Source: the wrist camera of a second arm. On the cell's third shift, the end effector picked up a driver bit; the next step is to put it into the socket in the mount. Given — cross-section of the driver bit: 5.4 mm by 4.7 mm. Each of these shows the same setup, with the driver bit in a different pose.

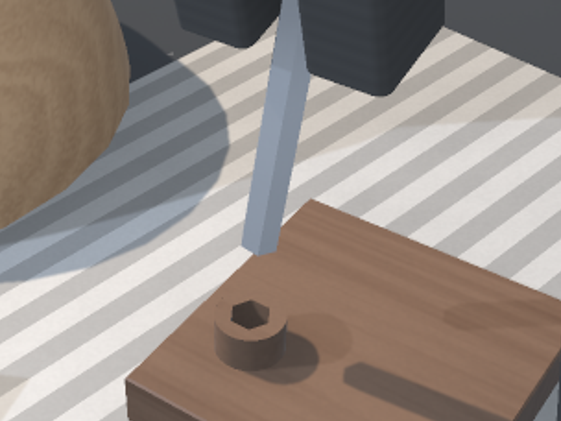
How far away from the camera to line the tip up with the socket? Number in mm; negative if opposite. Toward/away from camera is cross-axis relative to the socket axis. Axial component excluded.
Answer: -2
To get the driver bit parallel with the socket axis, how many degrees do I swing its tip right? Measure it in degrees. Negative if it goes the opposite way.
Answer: +7

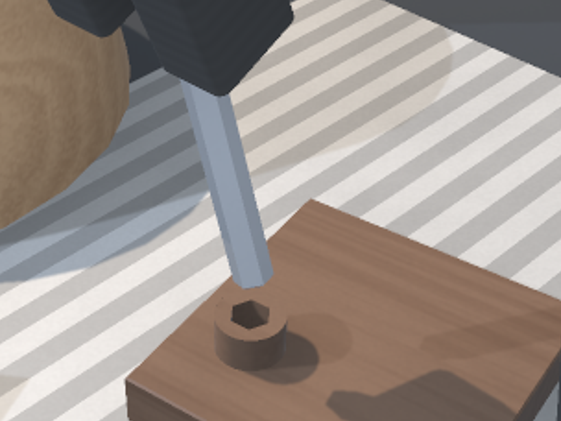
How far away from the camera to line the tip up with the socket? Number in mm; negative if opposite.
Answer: +4
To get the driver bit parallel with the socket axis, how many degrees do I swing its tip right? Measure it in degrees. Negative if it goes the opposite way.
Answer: -13

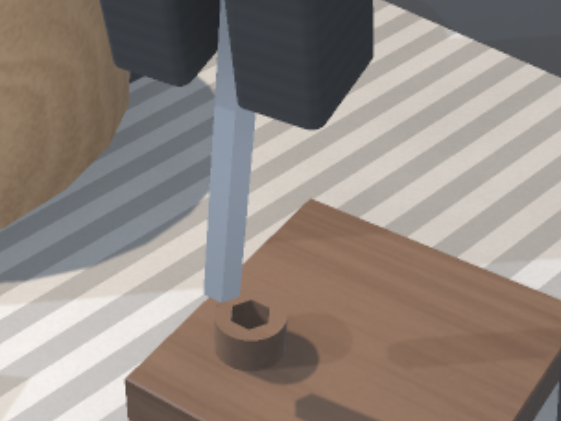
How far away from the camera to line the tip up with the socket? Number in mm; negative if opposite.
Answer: +5
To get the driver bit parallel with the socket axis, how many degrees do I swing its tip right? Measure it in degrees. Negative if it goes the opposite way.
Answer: +3

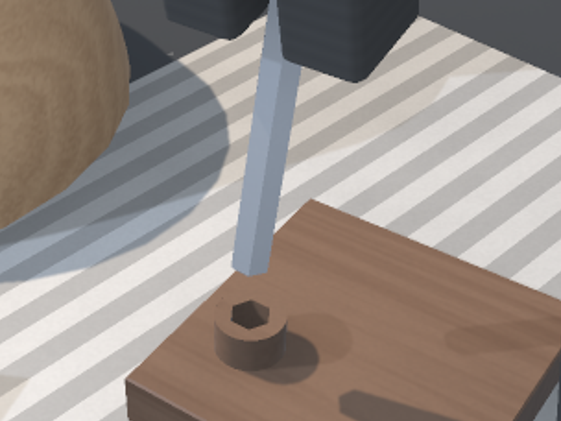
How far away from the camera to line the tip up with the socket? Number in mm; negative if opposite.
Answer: +3
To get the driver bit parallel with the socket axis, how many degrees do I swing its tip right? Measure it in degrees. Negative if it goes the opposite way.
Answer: +6
